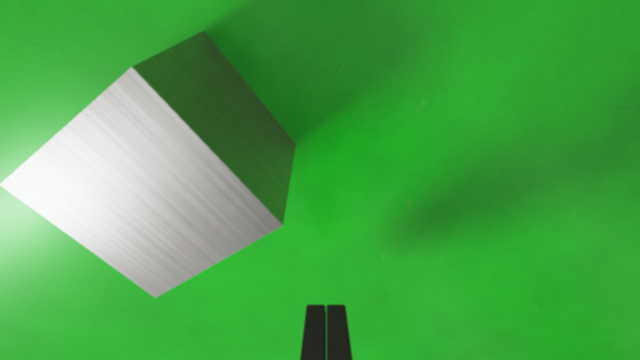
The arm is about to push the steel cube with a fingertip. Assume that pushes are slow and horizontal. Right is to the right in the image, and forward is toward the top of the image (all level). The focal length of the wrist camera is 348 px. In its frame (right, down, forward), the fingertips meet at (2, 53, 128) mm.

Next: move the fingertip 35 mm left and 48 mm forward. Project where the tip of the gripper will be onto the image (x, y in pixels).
(211, 217)

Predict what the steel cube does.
It slides along with almost no turn.
